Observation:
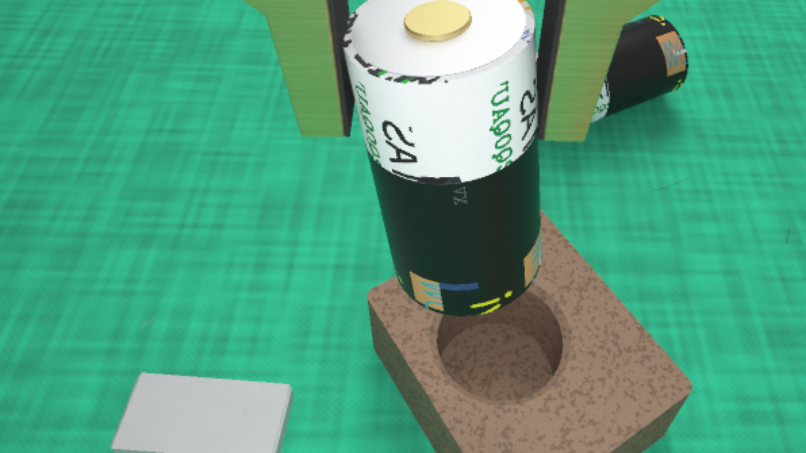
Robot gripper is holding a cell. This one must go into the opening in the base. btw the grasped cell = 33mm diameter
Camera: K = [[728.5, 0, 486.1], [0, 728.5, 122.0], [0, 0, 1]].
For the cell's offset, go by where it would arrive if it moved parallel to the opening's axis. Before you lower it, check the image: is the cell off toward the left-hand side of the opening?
Yes
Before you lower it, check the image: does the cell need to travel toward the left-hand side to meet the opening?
No
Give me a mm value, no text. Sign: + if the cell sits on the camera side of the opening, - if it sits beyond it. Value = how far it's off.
4
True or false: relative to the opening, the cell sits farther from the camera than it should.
False
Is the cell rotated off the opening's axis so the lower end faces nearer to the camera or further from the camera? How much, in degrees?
Nearer, 6°
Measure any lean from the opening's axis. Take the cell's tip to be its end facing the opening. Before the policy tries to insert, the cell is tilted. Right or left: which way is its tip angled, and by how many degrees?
Right, 7 degrees
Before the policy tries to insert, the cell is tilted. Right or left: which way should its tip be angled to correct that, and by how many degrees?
Left, 7 degrees
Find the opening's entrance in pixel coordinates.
[500, 335]
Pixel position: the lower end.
[467, 254]
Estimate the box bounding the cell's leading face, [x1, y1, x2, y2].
[395, 201, 541, 317]
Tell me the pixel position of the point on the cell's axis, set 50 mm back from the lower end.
[444, 75]
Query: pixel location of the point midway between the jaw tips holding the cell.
[445, 112]
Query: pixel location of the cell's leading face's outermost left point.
[395, 252]
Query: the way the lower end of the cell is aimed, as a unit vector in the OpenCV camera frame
[0.07, 0.76, 0.65]
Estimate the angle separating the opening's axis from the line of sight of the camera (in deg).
27°
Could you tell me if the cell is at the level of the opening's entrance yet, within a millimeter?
No
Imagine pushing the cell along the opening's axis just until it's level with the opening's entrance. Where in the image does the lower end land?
[461, 346]
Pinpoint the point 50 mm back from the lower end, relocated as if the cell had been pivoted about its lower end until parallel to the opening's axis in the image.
[478, 95]
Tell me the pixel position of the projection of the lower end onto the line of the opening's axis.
[513, 243]
